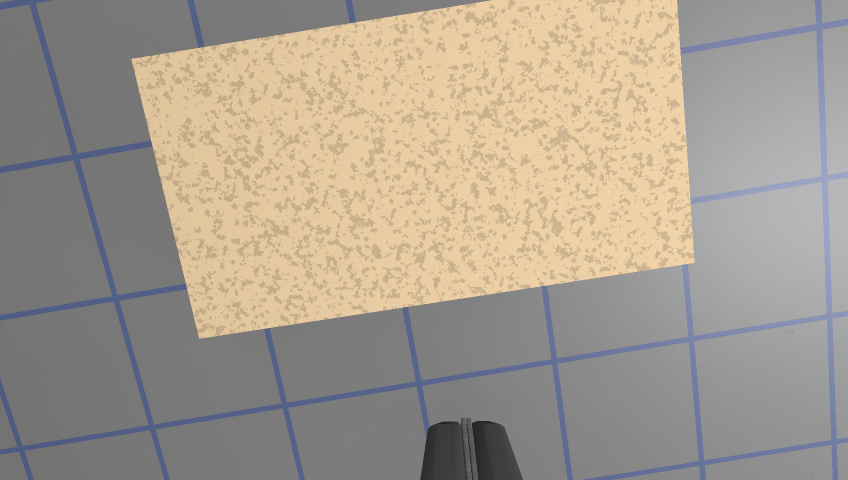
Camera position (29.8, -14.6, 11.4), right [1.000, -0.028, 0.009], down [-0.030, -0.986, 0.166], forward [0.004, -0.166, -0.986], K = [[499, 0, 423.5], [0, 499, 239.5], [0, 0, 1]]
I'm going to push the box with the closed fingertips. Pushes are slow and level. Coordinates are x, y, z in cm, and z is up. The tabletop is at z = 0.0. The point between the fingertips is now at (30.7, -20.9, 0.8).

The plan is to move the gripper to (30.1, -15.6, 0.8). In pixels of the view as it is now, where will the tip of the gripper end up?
(433, 204)

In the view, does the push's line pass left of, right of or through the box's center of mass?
Through it

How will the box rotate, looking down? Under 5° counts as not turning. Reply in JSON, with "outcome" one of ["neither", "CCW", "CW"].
{"outcome": "neither"}

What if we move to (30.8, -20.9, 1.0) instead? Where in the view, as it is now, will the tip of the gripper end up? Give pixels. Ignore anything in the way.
(473, 438)
